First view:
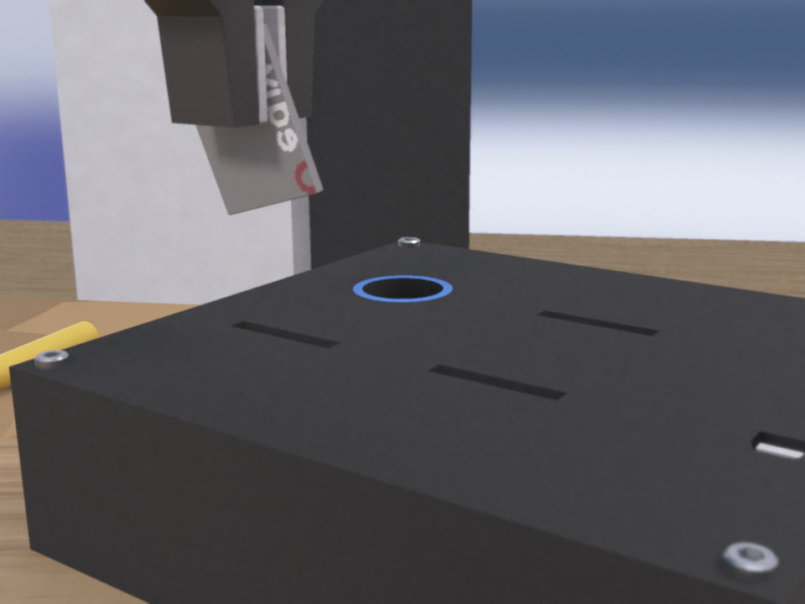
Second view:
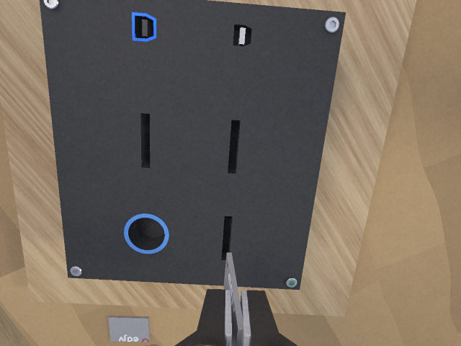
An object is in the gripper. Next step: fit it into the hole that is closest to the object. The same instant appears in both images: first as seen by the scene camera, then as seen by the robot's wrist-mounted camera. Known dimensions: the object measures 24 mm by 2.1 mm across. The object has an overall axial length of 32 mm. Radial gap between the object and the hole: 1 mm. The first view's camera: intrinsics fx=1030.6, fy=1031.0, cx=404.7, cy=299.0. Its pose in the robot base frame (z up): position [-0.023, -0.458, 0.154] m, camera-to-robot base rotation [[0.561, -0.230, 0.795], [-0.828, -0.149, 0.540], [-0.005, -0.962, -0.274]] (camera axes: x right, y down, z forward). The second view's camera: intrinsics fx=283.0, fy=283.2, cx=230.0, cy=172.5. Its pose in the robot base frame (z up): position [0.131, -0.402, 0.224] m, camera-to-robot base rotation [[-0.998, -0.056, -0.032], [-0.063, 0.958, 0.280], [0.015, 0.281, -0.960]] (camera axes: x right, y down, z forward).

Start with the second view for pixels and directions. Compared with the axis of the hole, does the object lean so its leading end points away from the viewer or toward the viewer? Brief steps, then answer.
If it were straight, the object would be seen about 35° from end-on
It's seen about 52° from end-on
Its tail end leans 52 - 35 = 17° away from the viewer, so its leading end points toward the viewer
Answer: Toward

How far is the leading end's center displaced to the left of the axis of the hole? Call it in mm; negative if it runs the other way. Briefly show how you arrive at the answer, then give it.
Leading end at (227, 271), hole at (226, 238)
Gap along the axis ≈ 26.6 mm
Pushed straight in, it lands at (227, 240)
Its miss has a component of 0.3 px to the right
Scale that way ≈ 1.89 px/mm
Offset = 0.3 / 1.89 = 0.2 mm
Answer: -0.2

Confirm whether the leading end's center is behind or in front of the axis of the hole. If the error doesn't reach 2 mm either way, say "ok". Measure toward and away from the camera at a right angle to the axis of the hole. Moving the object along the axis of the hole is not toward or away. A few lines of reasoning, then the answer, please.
The second view: leading end at (227, 271), hole at (226, 238)
The first view: leading end at (274, 203), hole at (283, 334)
Let g be the gap along the axis, d the offset away from the second view's camera, and s the offset to the right in the second view
s ≈ 0.2 mm
In the second view it looks 13.8 mm out along the axis: 0.49 g + 0.87 d = 13.8
In the first view it looks 25.5 mm out along the axis: 0.95 g + 0.19 d - 0.24 s = 25.5
Solving: g = 26.7 mm, d = 0.8 mm
Answer: ok
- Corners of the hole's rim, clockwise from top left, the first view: (229, 325), (243, 321), (341, 342), (327, 348)
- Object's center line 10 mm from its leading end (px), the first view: (257, 154)
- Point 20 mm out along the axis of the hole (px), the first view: (280, 237)
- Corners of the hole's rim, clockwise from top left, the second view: (224, 215), (232, 216), (228, 260), (221, 260)
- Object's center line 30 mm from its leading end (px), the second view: (237, 342)
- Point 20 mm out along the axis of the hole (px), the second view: (226, 260)
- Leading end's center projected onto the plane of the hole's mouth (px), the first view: (279, 333)

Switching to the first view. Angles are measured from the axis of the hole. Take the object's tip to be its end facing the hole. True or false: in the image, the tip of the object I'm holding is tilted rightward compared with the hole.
True

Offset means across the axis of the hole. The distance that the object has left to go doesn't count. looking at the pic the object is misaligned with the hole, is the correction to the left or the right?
to the right

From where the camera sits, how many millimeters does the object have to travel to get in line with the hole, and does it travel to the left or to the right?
0.8 mm, to the right
